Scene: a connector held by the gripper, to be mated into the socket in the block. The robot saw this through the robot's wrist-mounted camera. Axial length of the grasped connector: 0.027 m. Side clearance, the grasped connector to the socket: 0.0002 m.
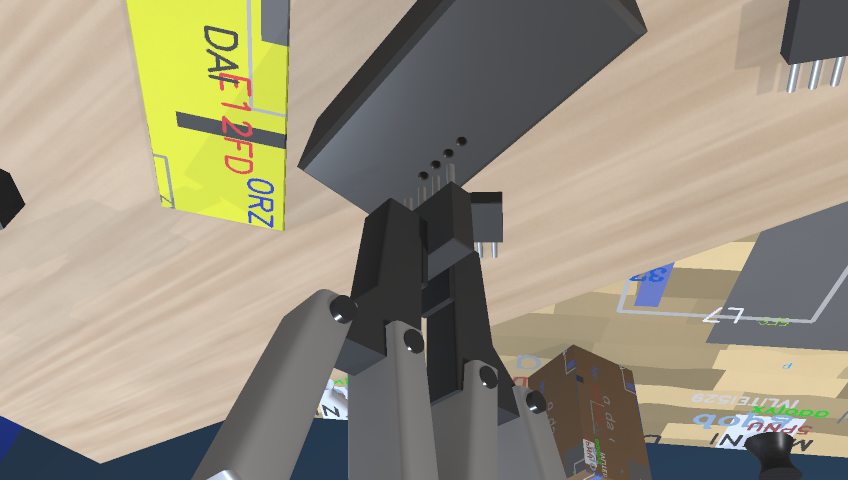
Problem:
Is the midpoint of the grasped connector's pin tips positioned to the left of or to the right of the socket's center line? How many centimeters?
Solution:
left, 0.25 cm
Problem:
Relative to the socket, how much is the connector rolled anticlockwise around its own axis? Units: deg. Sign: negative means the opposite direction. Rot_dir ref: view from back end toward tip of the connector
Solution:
-3
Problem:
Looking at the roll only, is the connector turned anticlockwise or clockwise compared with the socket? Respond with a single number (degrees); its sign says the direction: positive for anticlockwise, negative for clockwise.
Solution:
-3
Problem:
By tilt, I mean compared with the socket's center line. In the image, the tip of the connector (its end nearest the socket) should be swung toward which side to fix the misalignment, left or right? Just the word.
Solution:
right
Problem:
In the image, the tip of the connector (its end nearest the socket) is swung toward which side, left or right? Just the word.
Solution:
left
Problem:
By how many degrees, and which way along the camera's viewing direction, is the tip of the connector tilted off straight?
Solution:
4° toward the camera
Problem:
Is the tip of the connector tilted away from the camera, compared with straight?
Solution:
No
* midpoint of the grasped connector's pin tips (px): [428, 183]
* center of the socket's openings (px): [442, 159]
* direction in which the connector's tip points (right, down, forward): [0.00, -0.75, 0.66]
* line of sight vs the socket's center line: 36°
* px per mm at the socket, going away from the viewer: 3.1
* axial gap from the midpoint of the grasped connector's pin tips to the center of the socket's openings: 1.02 cm
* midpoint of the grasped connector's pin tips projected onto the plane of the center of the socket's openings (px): [432, 159]
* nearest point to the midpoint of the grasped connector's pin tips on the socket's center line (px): [439, 183]
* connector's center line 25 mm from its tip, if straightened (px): [418, 255]
